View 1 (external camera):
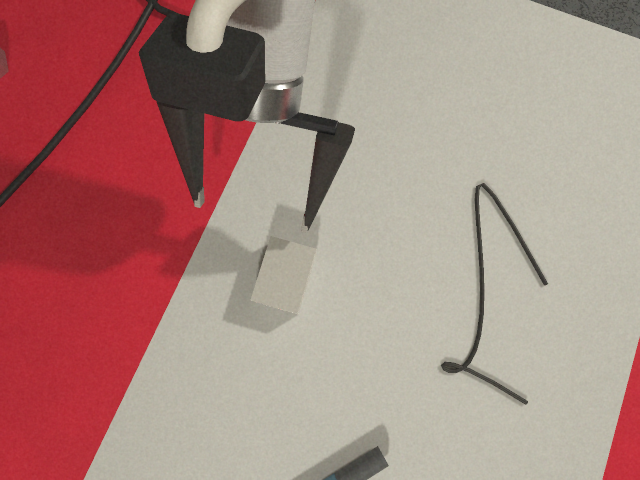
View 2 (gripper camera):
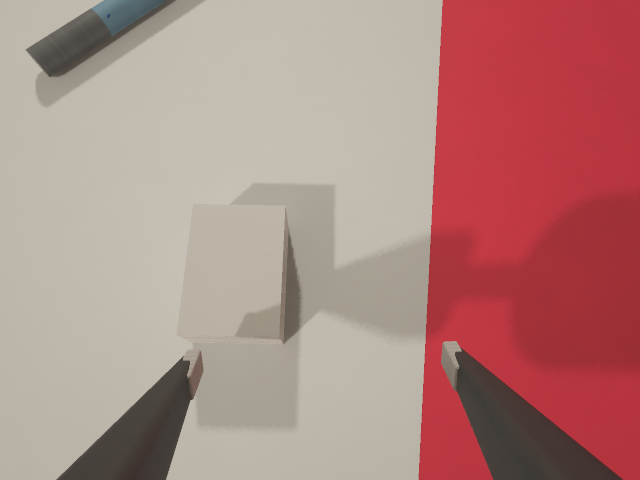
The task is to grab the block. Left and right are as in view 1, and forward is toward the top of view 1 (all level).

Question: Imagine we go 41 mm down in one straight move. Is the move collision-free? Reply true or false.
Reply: false
